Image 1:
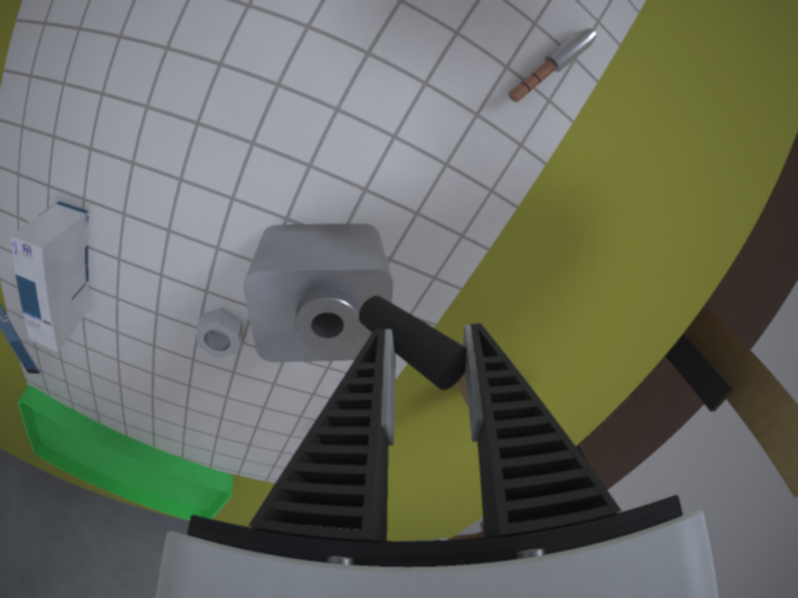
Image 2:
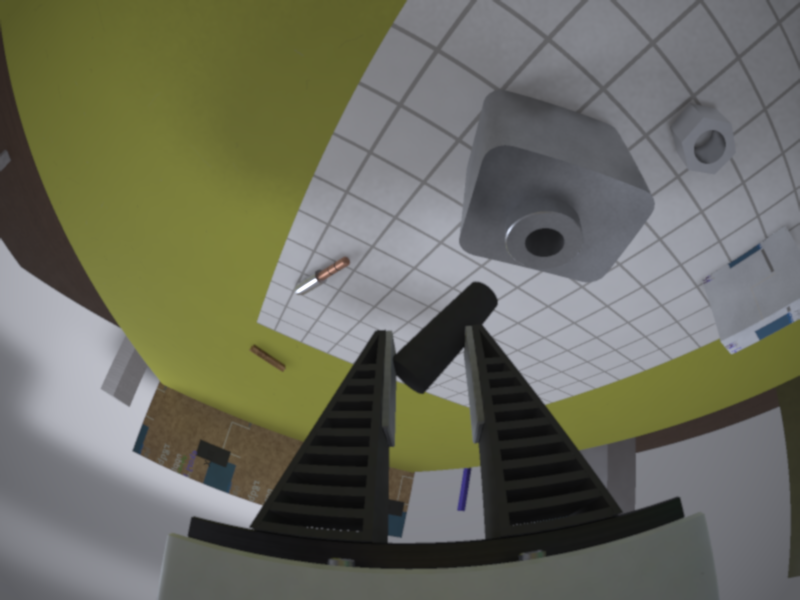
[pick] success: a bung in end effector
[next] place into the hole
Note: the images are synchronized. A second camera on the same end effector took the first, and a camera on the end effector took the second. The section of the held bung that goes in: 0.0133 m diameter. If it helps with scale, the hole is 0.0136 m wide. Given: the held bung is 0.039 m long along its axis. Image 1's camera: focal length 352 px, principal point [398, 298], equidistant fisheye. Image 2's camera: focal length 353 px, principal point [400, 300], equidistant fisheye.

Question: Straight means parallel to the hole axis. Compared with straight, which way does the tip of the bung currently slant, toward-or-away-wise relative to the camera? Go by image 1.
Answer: Away from the camera
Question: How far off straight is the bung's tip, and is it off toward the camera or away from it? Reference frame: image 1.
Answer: 2°, away from the camera
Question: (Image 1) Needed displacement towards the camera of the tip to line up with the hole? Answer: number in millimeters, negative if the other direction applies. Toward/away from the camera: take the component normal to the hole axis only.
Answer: -16.0
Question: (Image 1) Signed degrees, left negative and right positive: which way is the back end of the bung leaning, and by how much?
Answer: +32°
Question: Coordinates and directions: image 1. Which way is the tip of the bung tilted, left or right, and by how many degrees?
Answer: Left, 32 degrees
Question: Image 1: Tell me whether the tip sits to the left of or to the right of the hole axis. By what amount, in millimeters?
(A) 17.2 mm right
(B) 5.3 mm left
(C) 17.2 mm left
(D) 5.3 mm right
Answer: A
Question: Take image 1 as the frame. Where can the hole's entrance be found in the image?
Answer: [327, 325]
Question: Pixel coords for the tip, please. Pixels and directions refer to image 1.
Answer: [372, 311]
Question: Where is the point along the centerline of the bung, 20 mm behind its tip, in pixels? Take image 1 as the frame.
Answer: [411, 338]
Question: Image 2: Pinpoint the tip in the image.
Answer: [483, 295]
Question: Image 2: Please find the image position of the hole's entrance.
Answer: [544, 243]
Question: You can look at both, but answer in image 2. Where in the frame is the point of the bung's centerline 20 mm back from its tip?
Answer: [446, 335]
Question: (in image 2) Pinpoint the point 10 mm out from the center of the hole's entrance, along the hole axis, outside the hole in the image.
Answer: [547, 265]
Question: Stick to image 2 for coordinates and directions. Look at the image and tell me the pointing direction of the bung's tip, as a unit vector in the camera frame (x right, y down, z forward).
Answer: [0.68, -0.62, 0.40]
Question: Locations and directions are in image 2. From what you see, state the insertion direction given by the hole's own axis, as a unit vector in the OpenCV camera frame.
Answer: [0.19, -0.81, 0.56]
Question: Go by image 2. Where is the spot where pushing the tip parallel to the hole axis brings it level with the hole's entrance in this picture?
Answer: [485, 264]
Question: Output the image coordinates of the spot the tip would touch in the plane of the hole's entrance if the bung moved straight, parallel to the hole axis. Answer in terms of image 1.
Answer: [368, 289]
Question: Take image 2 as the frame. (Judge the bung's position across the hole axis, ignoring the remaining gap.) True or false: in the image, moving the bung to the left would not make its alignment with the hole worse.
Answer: False
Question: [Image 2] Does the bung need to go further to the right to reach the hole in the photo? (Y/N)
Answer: Y
